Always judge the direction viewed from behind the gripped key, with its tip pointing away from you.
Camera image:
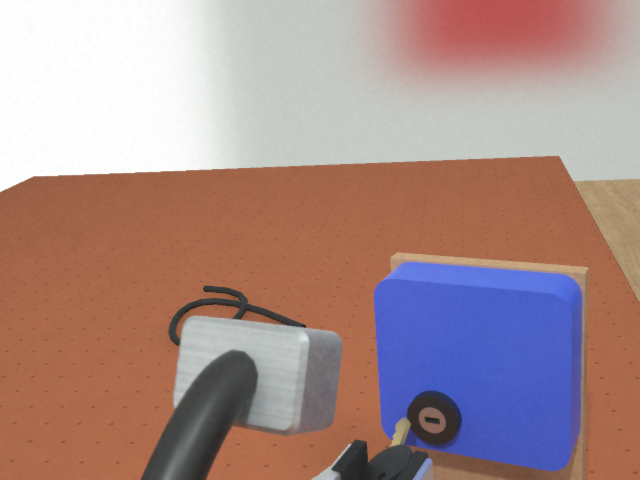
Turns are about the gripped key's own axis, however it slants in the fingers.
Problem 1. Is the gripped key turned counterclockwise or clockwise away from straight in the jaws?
counterclockwise
